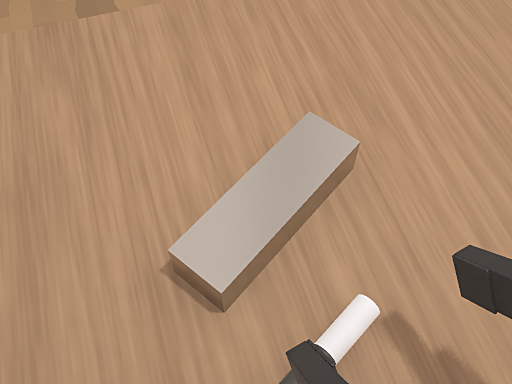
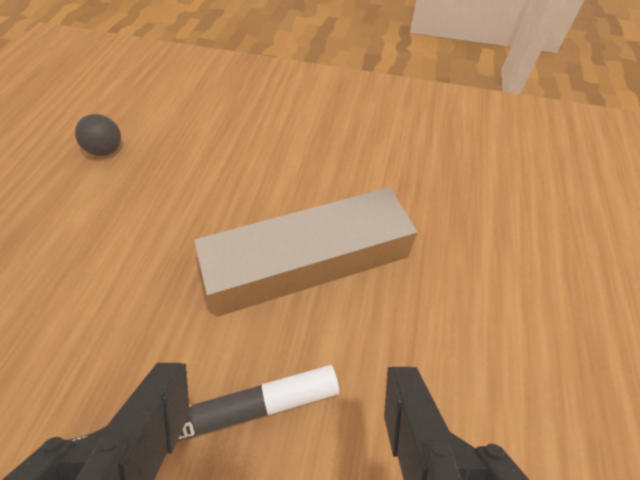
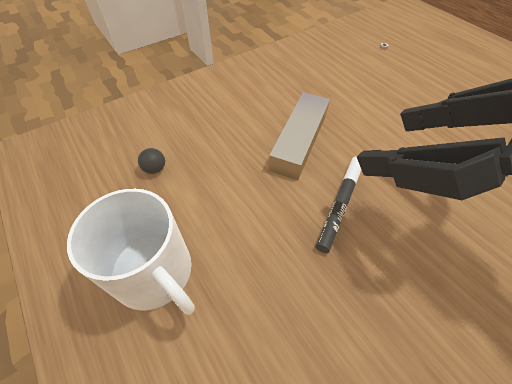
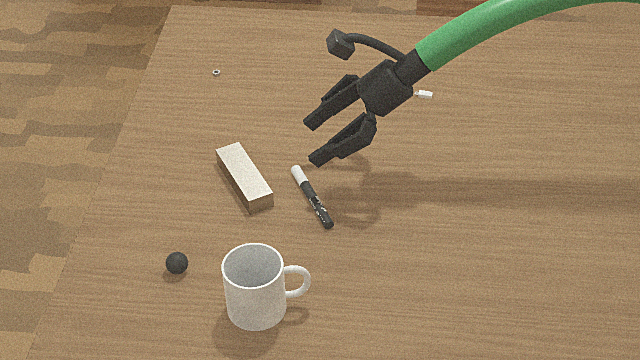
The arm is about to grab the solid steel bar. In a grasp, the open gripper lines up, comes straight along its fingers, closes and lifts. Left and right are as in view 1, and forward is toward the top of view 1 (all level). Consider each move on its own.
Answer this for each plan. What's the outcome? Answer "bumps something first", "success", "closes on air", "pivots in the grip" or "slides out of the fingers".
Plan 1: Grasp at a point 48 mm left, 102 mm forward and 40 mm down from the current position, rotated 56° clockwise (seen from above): slides out of the fingers
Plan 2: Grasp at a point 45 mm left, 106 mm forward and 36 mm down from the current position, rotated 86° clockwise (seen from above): closes on air
